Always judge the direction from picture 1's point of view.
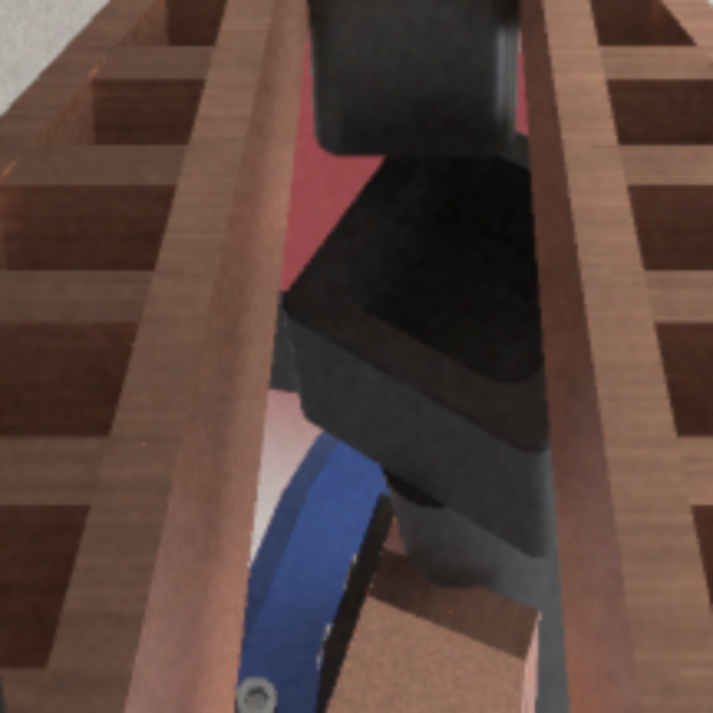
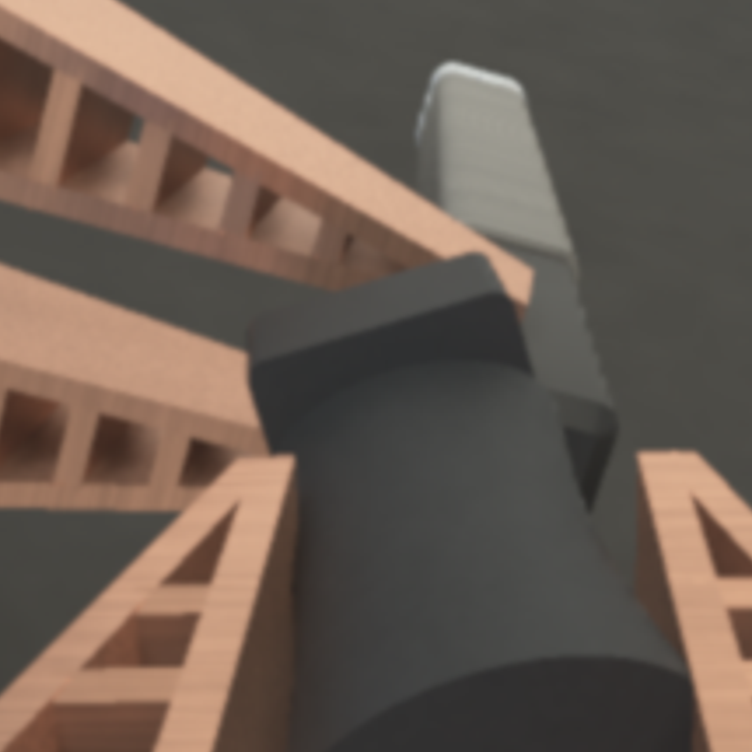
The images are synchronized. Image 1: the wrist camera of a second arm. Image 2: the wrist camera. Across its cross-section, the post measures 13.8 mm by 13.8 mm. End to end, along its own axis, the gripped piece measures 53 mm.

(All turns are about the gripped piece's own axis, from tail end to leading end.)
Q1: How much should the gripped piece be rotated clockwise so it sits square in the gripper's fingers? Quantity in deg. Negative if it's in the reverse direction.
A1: -14.2
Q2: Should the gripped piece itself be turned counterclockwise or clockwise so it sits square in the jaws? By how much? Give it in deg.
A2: 14.2° counterclockwise
